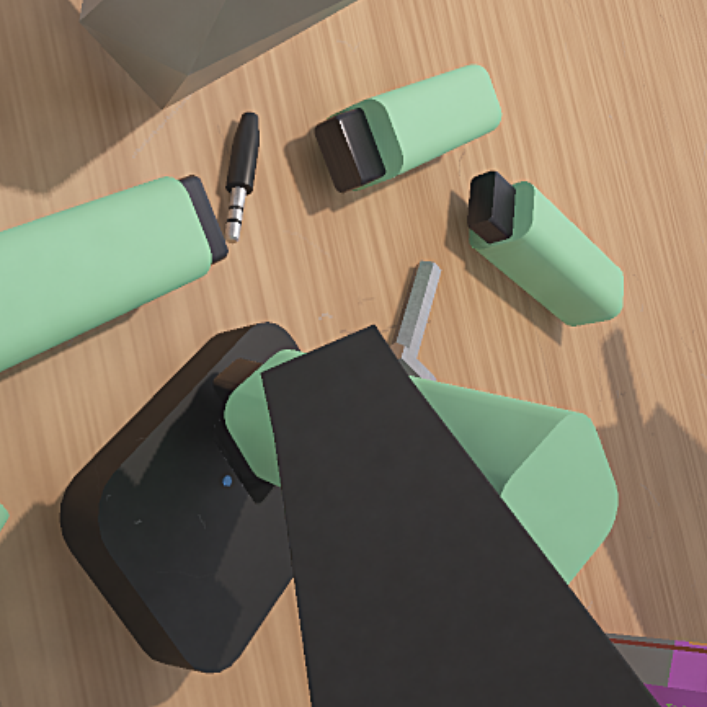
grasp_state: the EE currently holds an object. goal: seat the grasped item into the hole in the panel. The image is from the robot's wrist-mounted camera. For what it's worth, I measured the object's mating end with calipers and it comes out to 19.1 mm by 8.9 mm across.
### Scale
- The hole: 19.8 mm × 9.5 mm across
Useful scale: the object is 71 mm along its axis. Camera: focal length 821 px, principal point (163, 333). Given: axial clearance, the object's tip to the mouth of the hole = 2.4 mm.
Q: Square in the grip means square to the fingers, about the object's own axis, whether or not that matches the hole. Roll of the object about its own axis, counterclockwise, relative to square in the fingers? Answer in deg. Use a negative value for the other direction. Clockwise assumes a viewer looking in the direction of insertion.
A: 3.0

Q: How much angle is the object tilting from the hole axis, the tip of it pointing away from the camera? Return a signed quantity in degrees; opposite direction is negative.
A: 9.6

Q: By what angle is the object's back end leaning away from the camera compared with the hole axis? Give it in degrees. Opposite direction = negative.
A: -9.6

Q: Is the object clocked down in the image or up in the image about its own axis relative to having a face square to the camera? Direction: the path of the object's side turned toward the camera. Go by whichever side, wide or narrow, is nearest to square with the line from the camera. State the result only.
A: up

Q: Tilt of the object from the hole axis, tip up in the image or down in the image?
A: up

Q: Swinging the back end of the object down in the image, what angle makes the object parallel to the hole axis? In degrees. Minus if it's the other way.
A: -16.4

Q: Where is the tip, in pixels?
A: (244, 403)

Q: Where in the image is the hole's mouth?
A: (247, 455)

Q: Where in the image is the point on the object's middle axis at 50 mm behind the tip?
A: (434, 467)

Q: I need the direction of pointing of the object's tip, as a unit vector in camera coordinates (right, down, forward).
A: [-0.50, -0.12, 0.86]

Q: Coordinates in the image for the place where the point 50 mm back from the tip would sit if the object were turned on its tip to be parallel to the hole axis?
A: (464, 371)

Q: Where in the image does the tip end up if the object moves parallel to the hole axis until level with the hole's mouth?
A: (236, 404)

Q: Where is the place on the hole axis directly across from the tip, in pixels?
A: (255, 455)

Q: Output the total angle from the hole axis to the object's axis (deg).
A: 18.9°
